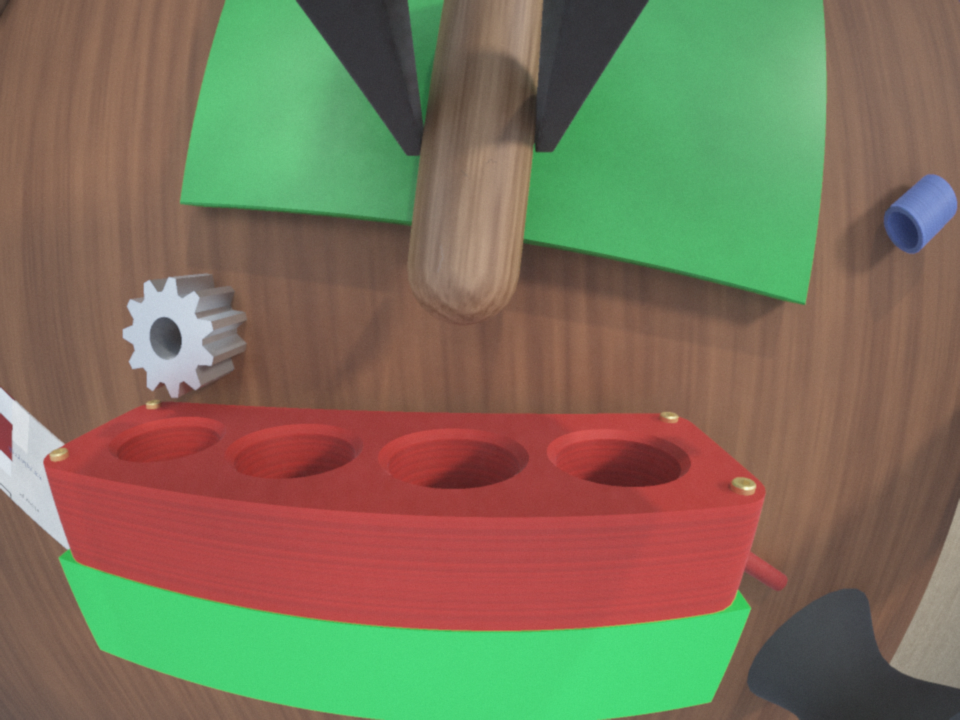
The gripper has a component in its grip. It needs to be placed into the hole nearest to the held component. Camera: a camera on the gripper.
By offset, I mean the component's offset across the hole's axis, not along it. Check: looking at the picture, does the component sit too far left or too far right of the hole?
Too far right
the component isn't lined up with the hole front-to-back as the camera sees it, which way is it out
back, away from the camera
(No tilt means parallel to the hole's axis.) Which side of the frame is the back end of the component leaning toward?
Right
